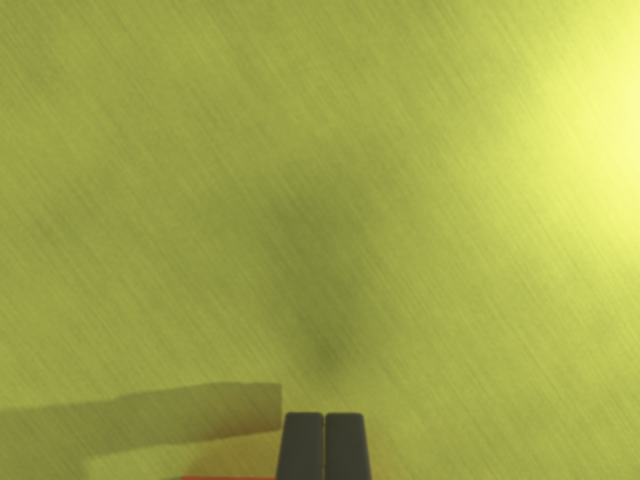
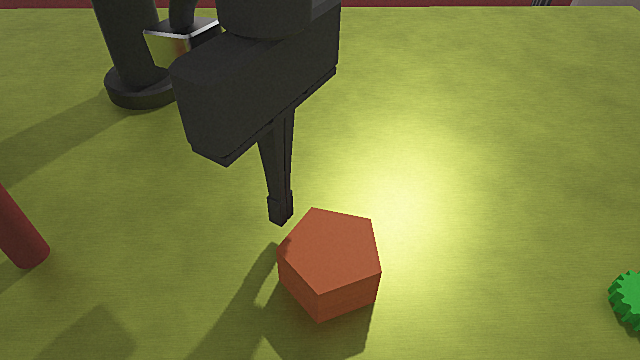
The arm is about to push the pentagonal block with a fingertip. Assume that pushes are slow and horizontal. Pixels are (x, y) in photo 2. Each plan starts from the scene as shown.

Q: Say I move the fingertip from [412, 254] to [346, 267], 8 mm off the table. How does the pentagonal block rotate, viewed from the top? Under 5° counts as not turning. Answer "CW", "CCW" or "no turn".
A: no turn

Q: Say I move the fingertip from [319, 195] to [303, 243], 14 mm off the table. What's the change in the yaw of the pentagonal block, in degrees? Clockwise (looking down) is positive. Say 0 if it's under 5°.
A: -23

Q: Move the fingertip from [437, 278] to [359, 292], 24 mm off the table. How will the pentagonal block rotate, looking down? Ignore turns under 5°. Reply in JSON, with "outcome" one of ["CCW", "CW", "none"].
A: {"outcome": "CW"}

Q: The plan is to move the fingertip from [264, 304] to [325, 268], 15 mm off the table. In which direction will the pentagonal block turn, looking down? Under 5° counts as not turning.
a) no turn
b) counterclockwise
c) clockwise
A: a

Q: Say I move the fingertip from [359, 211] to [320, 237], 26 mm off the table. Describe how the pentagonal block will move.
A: It slides, and turns counterclockwise by about 20° (seen from above).

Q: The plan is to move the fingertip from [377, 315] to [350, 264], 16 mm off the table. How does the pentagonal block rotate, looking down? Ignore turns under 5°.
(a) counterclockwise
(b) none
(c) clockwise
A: a

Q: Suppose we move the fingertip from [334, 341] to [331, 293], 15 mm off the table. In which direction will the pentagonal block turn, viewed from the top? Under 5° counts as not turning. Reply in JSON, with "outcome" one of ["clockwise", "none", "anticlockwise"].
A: {"outcome": "none"}

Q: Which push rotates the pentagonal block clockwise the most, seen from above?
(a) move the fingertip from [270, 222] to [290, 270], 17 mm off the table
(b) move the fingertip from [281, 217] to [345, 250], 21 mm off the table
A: (b)
